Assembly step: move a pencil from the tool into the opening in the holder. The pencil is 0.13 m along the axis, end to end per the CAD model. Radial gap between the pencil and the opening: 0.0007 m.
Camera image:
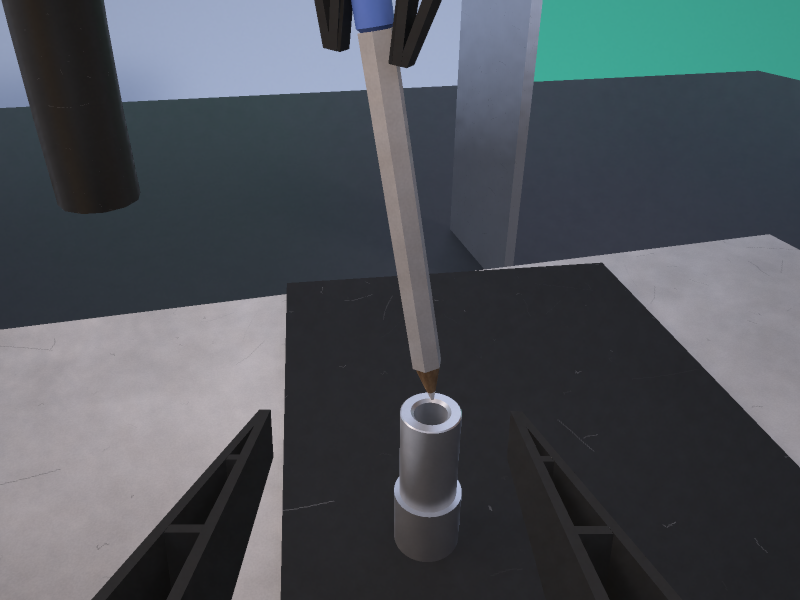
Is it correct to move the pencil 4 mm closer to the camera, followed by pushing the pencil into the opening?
No. Swing the pencil's rear end 9 deg right and 3 deg closer to the camera, pivoting on its leading end. Then make that move, and slide it straight in.
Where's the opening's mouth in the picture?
[431, 411]
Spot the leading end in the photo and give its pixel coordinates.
[432, 399]
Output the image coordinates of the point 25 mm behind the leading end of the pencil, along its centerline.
[422, 336]
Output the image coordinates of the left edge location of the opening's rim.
[413, 410]
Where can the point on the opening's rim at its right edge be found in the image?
[448, 412]
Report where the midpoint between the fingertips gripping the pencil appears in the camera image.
[368, 56]
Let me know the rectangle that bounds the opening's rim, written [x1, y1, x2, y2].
[413, 400, 448, 423]
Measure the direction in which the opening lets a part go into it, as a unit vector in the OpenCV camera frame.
[-0.01, 0.86, 0.50]
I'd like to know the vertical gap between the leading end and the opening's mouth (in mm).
2
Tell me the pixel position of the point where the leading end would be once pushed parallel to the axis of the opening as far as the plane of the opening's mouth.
[432, 404]
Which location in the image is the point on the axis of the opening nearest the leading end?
[431, 405]
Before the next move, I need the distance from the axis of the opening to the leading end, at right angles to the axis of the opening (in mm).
4
